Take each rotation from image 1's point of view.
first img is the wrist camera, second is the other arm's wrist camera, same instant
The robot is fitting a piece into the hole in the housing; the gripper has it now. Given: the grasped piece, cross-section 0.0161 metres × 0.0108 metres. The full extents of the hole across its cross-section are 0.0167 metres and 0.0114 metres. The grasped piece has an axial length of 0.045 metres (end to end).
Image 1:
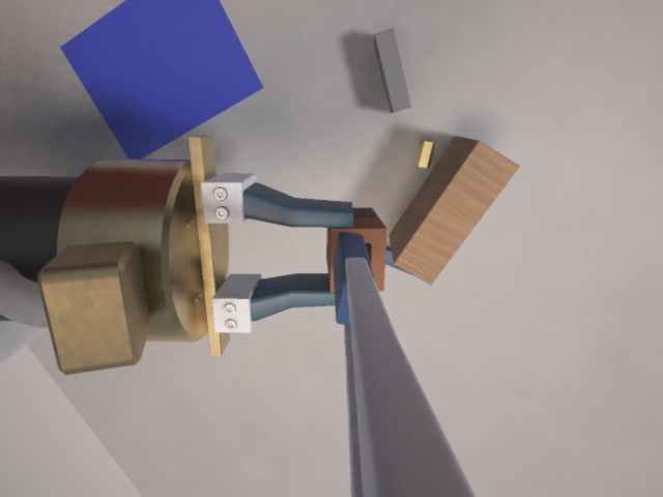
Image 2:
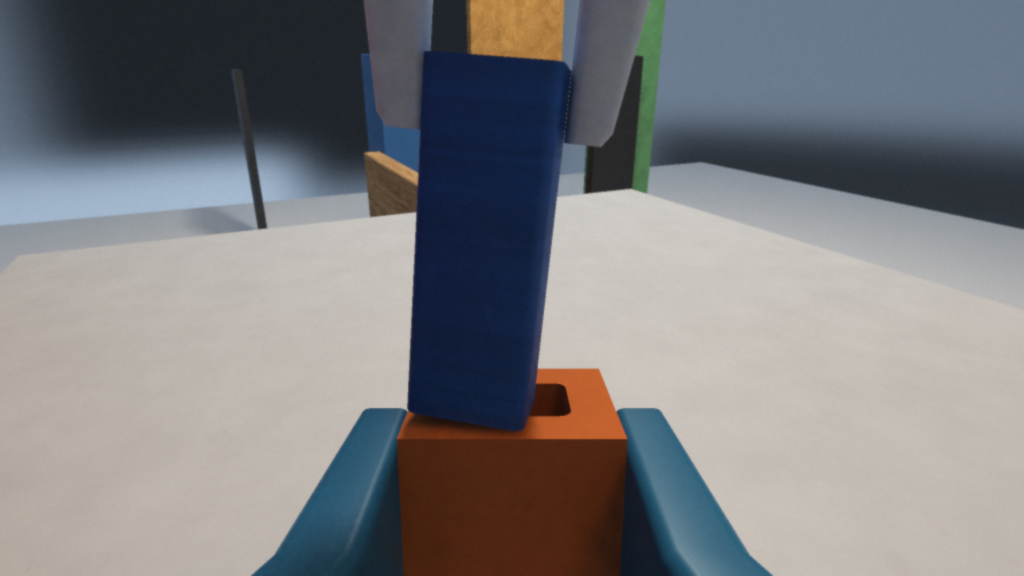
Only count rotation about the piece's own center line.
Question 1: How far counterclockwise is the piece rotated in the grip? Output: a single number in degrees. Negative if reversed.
-11
